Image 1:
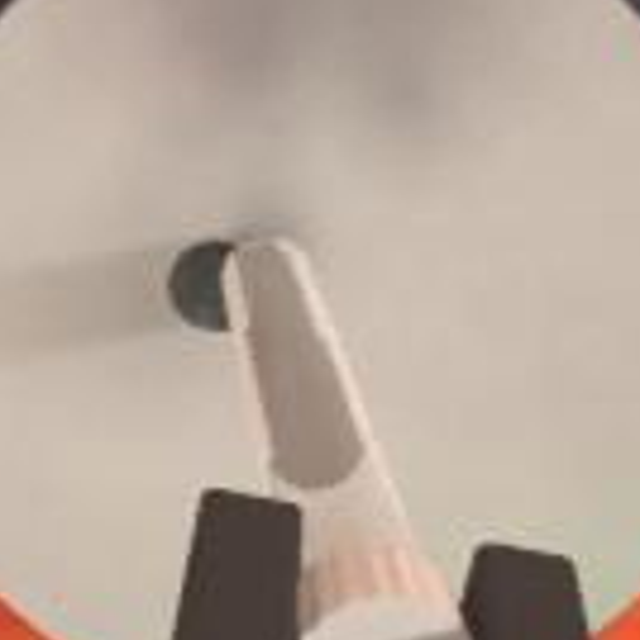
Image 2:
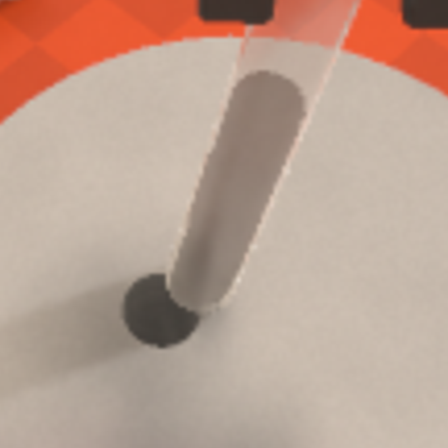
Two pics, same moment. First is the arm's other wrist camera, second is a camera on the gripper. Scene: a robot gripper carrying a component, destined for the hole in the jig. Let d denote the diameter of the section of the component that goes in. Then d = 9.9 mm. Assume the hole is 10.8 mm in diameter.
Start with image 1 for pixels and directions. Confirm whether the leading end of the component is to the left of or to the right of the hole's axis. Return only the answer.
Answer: right

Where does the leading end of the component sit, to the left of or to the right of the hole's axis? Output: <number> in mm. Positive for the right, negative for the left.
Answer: +5.3

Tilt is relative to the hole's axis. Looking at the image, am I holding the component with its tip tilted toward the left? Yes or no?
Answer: Yes

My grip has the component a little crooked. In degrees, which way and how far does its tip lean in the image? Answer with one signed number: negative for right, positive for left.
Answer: 6°

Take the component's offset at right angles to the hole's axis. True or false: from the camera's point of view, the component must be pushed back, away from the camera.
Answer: True

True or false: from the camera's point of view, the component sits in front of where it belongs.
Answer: True

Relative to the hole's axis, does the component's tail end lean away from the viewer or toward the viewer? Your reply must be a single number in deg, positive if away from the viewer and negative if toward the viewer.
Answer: -2

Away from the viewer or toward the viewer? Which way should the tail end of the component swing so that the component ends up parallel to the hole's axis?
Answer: away

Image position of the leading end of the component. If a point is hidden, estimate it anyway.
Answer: (266, 276)

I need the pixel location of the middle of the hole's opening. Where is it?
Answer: (216, 286)

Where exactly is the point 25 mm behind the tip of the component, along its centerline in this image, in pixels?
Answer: (289, 354)

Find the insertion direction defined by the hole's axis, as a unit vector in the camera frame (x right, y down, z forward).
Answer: [-0.03, -0.43, 0.90]

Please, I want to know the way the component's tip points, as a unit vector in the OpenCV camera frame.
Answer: [-0.14, -0.39, 0.91]

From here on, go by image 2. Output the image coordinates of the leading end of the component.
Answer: (199, 282)

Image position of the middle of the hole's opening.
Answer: (161, 309)

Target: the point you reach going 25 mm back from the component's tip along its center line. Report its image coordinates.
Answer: (232, 197)

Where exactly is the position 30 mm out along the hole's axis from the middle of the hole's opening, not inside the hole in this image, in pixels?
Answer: (171, 219)

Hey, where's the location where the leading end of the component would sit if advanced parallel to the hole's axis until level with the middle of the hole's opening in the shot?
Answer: (198, 289)

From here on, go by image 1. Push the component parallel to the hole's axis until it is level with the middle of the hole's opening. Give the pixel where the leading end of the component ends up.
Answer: (266, 269)

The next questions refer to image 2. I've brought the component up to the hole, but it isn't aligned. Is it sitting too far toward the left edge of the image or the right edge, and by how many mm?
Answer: The right edge, 4.6 mm

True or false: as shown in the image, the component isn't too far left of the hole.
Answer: True
